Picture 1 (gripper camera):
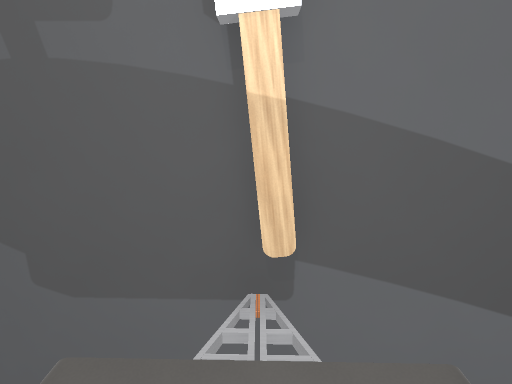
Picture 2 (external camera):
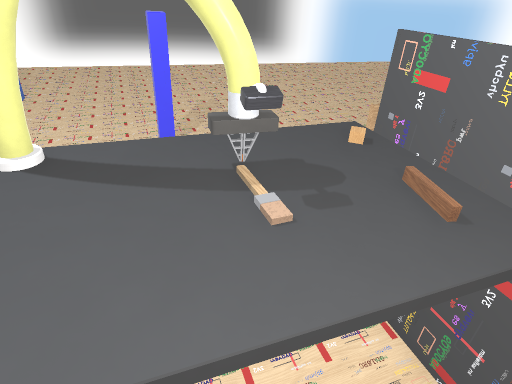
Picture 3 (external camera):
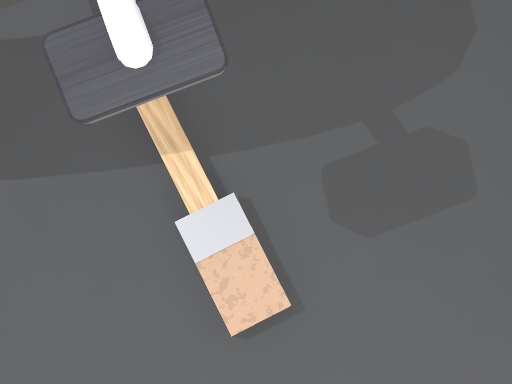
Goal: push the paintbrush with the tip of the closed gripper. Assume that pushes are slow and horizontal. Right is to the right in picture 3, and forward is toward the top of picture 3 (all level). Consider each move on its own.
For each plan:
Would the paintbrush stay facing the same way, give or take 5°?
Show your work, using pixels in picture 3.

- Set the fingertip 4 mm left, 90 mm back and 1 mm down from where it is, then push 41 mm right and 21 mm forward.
Center of mass: (198, 196)
Path: (107, 129) to (179, 94)
Looking along the push, its line passes 60 mm left of the center of mass.
Pushing on the left turns it clockwise.
Answer: No.

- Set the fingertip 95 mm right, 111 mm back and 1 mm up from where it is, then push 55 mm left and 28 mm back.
Center of mass: (198, 196)
Path: (279, 164) to (183, 212)
Looking along the push, its line passes 5 mm left of the center of mass.
Pushing on the left turns it clockwise.
Answer: No.

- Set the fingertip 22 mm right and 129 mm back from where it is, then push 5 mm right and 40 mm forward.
Center of mass: (198, 196)
Path: (152, 195) to (162, 127)
Looking along the push, its line passes 27 mm left of the center of mass.
Pushing on the left turns it clockwise.
Answer: No.

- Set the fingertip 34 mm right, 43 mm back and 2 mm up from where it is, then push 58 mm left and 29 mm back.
Center of mass: (198, 196)
Path: (173, 50) to (72, 99)
Looking along the push, its line passes 84 mm right of the center of mass.
Pushing on the right turns it counterclockwise.
Answer: No.

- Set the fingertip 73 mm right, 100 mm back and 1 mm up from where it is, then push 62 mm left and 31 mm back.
Center of mass: (198, 196)
Path: (240, 144) to (132, 198)
Looking along the push, its line passes 16 mm right of the center of mass.
Pushing on the right turns it counterclockwise.
Answer: No.
